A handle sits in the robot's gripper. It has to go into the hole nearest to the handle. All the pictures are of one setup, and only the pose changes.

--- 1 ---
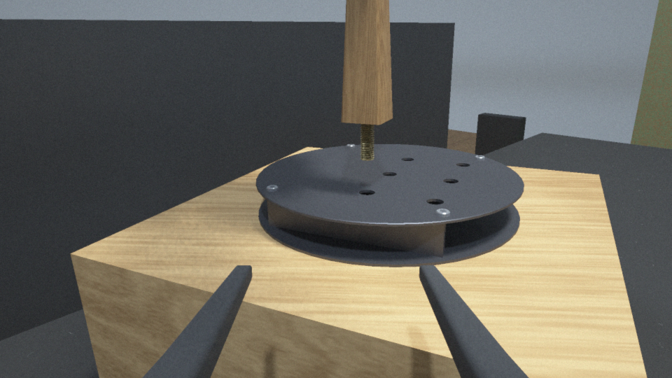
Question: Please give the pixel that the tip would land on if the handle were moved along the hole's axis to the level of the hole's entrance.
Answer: (367, 192)
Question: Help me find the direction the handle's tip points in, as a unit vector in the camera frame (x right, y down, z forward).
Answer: [0.02, 0.94, 0.33]
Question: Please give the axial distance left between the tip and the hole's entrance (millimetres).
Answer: 20.3

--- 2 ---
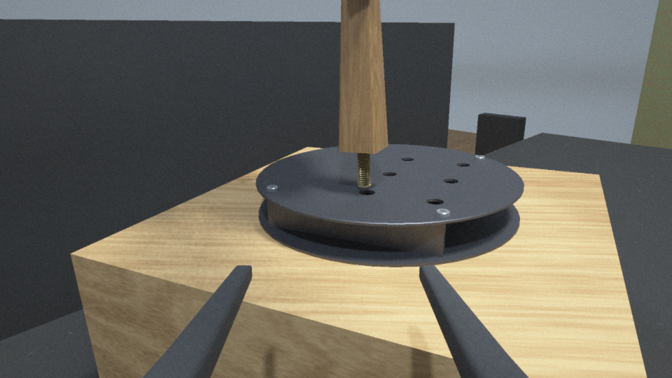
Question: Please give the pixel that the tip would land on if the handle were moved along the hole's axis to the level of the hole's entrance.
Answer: (364, 191)
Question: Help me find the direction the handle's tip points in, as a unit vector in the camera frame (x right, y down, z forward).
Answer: [0.04, 0.95, 0.30]
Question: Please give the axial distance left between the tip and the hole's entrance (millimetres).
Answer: 3.4
